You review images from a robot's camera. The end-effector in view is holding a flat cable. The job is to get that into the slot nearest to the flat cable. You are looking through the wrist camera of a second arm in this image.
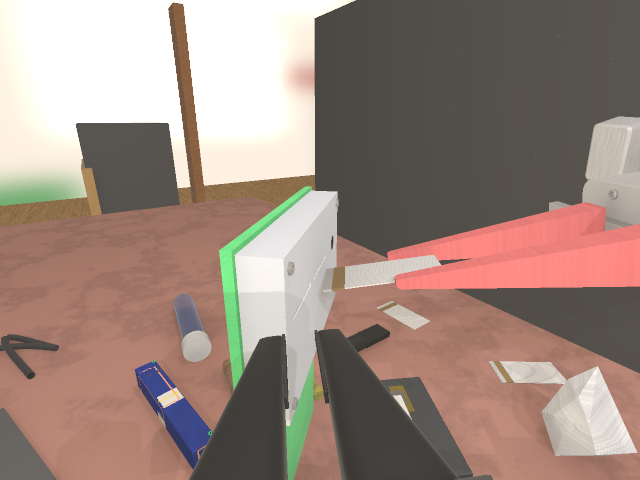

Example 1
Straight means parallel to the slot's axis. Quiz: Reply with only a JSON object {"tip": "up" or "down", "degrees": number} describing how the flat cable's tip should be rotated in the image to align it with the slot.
{"tip": "up", "degrees": 12}
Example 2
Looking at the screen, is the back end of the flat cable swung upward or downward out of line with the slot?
upward
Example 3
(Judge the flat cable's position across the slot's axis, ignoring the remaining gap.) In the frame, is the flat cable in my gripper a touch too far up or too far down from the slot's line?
down
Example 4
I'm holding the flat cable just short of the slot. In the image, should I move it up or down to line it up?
up
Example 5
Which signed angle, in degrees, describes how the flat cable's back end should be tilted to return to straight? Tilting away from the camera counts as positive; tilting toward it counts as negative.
-3°
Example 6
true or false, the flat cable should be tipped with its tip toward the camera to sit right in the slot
false
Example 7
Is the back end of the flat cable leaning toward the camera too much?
No
